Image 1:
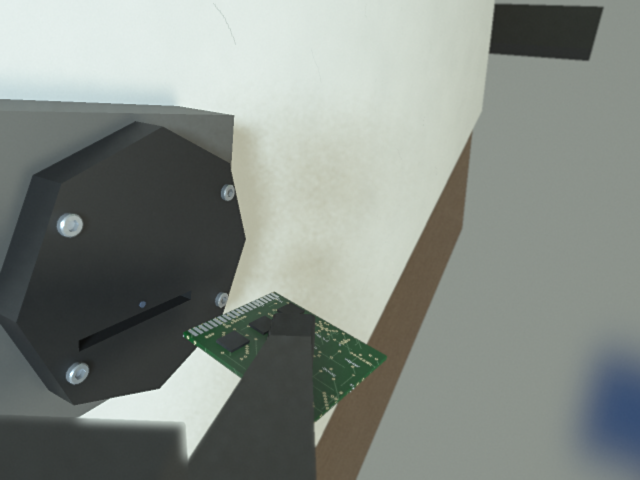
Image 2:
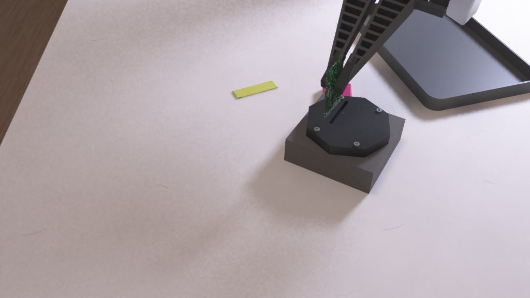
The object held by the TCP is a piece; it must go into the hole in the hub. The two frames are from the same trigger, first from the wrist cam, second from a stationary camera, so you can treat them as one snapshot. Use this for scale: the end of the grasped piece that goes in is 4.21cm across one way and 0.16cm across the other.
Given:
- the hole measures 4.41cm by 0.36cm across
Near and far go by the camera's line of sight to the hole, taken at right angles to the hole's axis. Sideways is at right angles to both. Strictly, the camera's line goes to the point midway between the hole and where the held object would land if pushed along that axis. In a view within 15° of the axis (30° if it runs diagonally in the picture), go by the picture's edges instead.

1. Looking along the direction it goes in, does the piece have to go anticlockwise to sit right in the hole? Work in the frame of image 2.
No
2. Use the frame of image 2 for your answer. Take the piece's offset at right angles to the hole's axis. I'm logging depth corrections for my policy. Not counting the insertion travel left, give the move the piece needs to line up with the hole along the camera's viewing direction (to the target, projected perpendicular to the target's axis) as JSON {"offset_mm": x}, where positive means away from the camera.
{"offset_mm": 20.8}
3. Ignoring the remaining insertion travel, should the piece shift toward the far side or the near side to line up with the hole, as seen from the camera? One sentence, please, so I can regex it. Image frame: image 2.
It should shift toward the far side.
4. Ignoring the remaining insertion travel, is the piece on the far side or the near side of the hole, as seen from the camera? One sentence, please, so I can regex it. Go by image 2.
It is on the near side.
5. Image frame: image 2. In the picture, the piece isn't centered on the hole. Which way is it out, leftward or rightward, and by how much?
Leftward, 7.2 mm
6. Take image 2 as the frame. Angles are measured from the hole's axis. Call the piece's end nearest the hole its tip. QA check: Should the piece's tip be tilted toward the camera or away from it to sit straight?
The tip should be tilted 8.9° away from the camera.
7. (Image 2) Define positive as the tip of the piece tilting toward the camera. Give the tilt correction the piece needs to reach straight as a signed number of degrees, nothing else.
-8.9
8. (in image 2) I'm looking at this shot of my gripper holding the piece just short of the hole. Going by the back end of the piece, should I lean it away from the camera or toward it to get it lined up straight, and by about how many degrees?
Toward the camera, 8.9°
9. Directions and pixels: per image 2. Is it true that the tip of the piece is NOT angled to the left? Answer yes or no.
yes
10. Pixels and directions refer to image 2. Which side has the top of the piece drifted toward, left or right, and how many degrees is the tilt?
Left, 3.7°
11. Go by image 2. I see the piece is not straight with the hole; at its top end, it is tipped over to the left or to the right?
It is tipped to the left.
